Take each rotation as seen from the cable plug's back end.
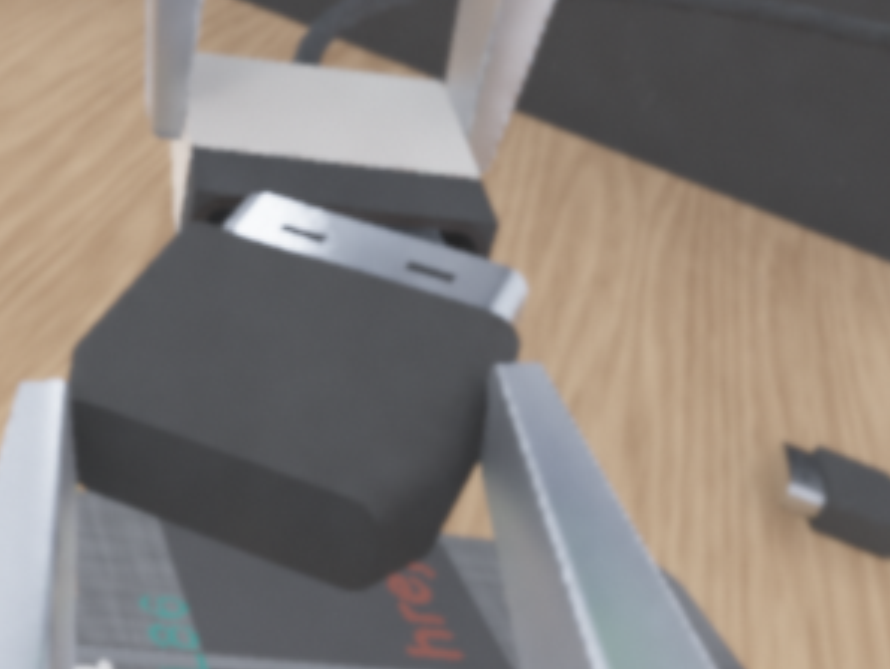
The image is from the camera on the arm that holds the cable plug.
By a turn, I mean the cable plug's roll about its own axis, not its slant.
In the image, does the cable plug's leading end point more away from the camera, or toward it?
Away
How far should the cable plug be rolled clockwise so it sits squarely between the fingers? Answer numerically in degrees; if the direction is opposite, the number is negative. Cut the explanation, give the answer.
-3
